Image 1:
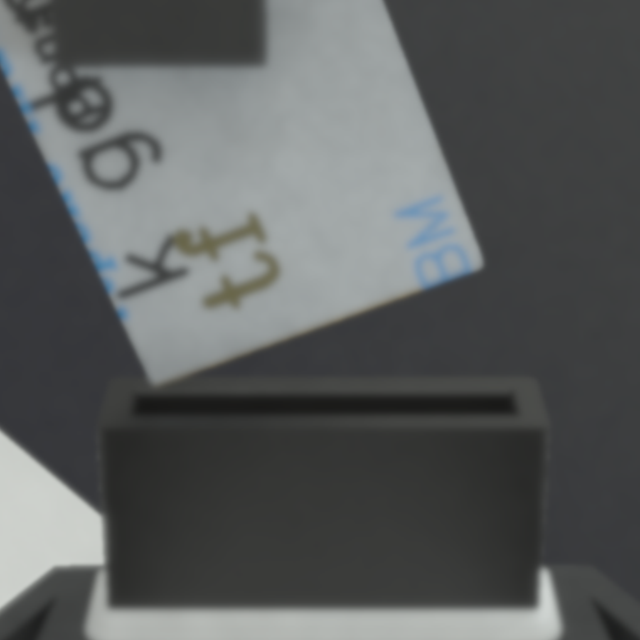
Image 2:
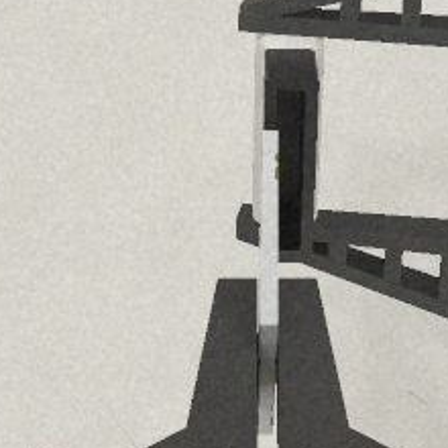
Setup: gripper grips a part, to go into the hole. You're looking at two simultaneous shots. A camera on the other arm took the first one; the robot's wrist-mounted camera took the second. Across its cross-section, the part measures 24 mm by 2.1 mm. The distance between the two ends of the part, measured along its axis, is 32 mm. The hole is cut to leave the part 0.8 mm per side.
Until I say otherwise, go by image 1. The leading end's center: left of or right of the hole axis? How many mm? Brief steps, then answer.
Leading end at (316, 322), hole at (323, 401)
Gap along the axis ≈ 4.5 mm
Pushed straight in, it lands at (316, 382)
Its miss has a component of 6.4 px left
Scale that way ≈ 14.6 px/mm
Offset = 6.4 / 14.6 = 0.4 mm
So: left, 0.4 mm
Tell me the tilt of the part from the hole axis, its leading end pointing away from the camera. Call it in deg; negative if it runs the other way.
0
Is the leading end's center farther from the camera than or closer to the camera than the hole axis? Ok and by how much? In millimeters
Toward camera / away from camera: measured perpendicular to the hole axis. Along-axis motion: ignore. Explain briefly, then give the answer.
Image 1: leading end at (316, 322), hole at (323, 401)
Image 2: leading end at (268, 189), hole at (289, 174)
Let g be the gap along the axis, d the offset away from image 1's camera, and s the offset to the right in image 1
s ≈ -0.4 mm
In image 1 it looks 5.4 mm out along the axis: 0.9 g + 0.43 d = 5.4
In image 2 it looks -3.1 mm across the axis (right is positive): -1.0 d + 0.07 s = -3.1
Solving: g = 4.5 mm, d = 3.1 mm
So: farther, 3.1 mm
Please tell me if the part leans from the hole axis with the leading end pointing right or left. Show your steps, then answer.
Leading end at (316, 322)
10 mm back along its center line: (261, 193)
If it were straight, that would be at (316, 183)
The difference has a component of 55.5 px left
At about 15.05 px/mm, that's 55.5 / 15.05 = 3.7 mm
Its back end leans asin(3.7 / 10) = 22° that way, so its leading end points right
So: right
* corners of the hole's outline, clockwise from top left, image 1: (136, 390), (510, 390), (516, 414), (130, 414)
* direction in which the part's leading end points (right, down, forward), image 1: [0.37, 0.88, 0.31]
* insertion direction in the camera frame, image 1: [0.00, 0.94, 0.34]
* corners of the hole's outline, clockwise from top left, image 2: (278, 92), (304, 92), (299, 251), (274, 250)
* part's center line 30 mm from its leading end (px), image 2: (266, 369)
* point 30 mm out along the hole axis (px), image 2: (294, 278)
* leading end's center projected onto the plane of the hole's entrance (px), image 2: (268, 176)
